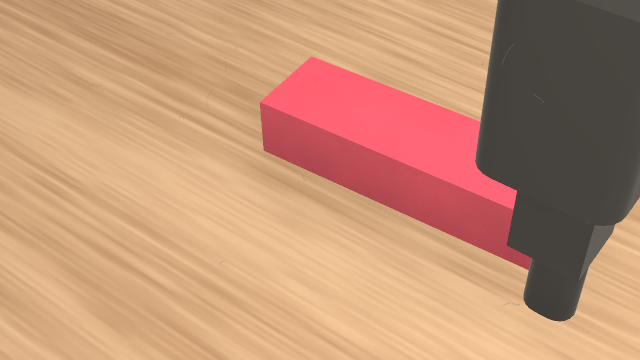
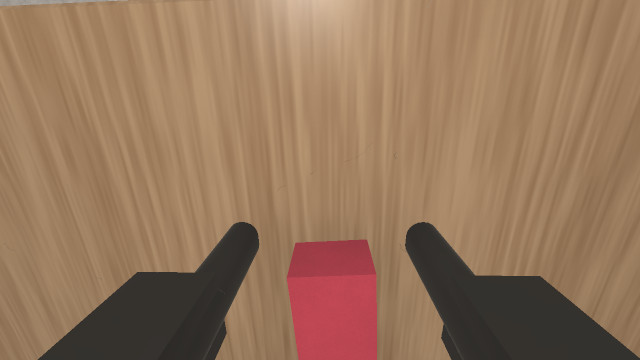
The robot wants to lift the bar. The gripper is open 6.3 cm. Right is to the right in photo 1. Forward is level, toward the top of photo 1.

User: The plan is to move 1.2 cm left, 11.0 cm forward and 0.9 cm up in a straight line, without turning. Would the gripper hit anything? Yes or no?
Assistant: Yes
